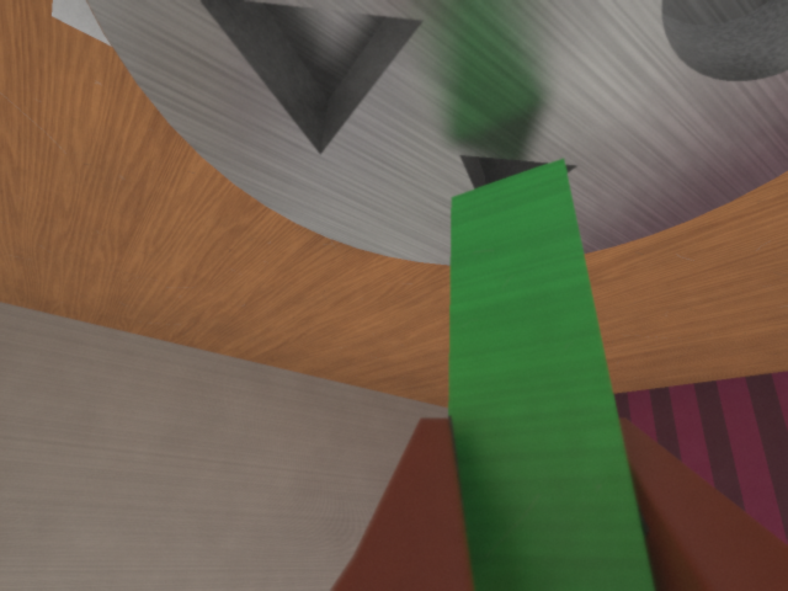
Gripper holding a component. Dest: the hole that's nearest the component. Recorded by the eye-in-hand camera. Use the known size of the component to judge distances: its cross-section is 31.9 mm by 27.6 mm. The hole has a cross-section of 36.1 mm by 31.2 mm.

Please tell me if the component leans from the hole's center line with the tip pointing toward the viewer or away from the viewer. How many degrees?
Away, 5°
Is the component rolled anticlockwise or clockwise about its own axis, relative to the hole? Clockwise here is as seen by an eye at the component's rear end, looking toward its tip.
Anticlockwise
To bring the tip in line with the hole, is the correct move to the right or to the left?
Left
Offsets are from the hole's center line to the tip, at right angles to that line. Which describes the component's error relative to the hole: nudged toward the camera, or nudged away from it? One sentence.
It's nudged toward the camera.
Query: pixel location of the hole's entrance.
[508, 184]
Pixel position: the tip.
[515, 200]
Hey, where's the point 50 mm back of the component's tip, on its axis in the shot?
[531, 359]
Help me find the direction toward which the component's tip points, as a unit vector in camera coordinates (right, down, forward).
[0.07, -0.81, 0.58]
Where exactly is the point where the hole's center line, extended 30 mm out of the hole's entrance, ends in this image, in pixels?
[520, 265]
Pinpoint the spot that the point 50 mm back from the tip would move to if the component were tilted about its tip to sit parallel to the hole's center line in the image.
[541, 366]
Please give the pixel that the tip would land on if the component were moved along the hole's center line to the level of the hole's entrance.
[510, 170]
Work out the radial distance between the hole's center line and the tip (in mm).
6.5 mm
